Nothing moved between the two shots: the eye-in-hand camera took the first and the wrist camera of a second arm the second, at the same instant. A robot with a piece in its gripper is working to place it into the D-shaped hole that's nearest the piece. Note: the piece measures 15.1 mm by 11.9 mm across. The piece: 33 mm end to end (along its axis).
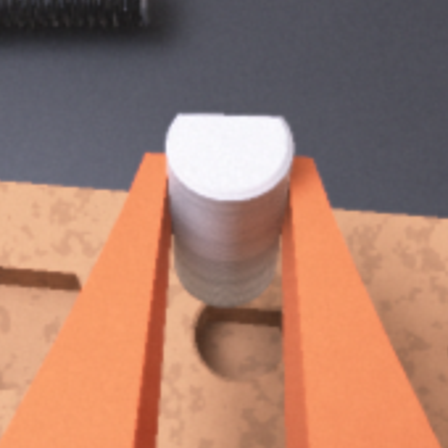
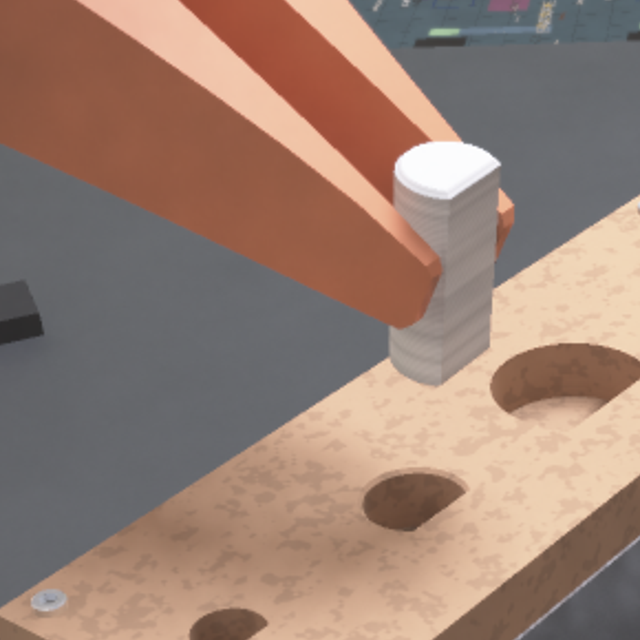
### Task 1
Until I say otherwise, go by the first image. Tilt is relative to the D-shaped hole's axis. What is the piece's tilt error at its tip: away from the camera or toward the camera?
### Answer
The tip is off by 6.1° toward the camera.
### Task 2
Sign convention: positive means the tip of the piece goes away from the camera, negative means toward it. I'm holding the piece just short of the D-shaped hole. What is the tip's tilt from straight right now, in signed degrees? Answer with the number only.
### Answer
-6.1
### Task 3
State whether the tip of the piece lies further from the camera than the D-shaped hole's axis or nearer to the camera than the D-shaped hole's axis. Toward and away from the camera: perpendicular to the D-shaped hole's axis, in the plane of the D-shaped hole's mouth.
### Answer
Further
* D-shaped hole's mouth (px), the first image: (241, 333)
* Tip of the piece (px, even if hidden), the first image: (225, 262)
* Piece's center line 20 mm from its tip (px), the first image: (227, 194)
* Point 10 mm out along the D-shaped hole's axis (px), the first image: (243, 316)
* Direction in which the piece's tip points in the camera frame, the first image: [0.00, 0.49, 0.87]
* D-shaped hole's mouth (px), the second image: (414, 498)
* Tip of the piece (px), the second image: (440, 361)
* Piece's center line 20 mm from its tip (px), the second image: (446, 244)
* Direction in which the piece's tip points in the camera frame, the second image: [-0.10, 0.78, 0.61]
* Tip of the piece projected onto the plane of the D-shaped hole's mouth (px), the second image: (448, 496)
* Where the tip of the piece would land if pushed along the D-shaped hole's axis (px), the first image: (223, 310)
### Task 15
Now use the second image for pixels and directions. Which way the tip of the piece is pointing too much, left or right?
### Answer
It points too much to the left.
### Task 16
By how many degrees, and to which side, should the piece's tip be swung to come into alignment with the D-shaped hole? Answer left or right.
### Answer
4.6 degrees, right
